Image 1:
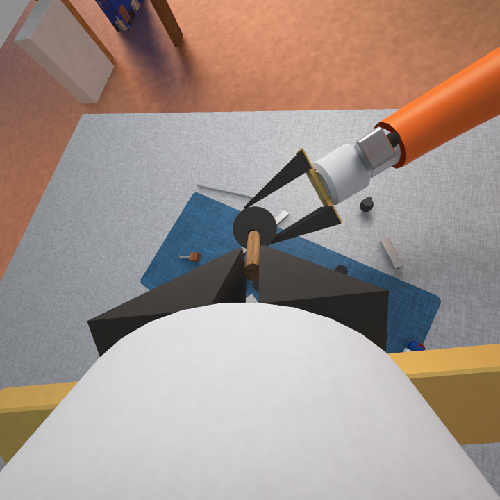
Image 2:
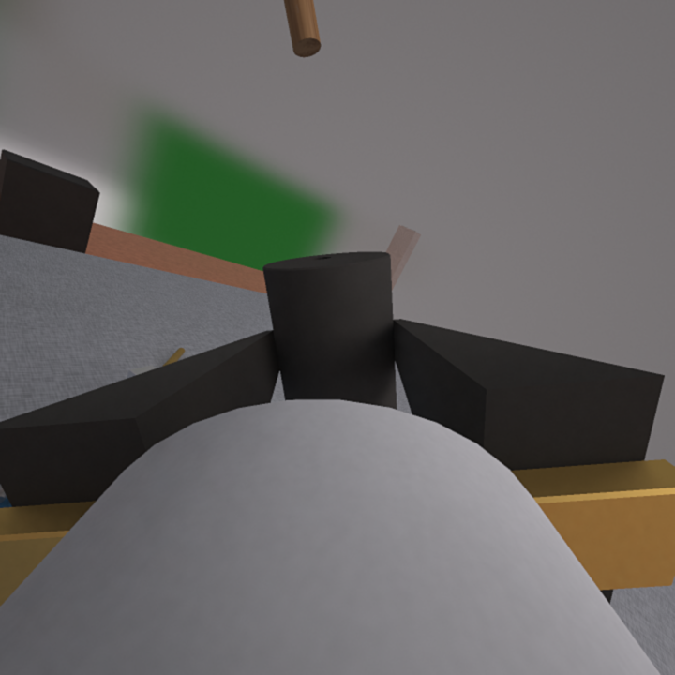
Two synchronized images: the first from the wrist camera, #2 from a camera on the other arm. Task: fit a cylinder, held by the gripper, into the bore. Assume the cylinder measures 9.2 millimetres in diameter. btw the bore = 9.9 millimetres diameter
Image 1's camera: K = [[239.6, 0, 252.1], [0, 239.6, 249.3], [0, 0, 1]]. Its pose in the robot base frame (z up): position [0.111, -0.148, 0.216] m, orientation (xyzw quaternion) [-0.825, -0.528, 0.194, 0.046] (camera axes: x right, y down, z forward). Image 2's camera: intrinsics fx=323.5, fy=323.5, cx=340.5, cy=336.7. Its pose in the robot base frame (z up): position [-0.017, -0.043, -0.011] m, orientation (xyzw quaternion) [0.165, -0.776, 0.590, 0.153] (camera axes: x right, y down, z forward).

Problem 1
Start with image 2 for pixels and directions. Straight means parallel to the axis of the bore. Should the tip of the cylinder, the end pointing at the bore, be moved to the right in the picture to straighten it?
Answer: No

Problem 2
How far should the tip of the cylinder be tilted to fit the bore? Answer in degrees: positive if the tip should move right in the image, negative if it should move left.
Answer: -5.0°

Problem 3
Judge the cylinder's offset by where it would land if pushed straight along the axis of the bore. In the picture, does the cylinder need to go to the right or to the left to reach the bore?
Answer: It needs to go to the left.

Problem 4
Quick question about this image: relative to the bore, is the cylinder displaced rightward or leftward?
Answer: It's displaced rightward.

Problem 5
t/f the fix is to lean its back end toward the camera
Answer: true

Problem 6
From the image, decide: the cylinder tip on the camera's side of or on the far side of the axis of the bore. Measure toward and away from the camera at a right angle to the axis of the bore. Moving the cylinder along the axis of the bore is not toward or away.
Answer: camera's side

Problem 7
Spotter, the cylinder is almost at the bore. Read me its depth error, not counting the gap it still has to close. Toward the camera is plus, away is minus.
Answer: +2 mm
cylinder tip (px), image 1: [253, 236]
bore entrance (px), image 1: [252, 233]
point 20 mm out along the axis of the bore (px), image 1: [252, 235]
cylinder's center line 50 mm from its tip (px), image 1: [253, 254]
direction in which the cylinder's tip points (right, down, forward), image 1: [0.01, -0.29, 0.96]
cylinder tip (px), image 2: [307, 48]
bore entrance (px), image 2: [318, 258]
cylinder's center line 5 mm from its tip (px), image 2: [303, 30]
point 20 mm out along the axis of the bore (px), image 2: [312, 204]
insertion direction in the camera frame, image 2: [0.09, 0.94, 0.32]
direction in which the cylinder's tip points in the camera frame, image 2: [0.19, 0.96, 0.22]
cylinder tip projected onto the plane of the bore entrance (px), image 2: [328, 257]
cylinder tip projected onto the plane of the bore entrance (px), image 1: [251, 229]

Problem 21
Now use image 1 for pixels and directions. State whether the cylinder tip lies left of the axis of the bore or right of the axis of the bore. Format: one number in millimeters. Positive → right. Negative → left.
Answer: -1
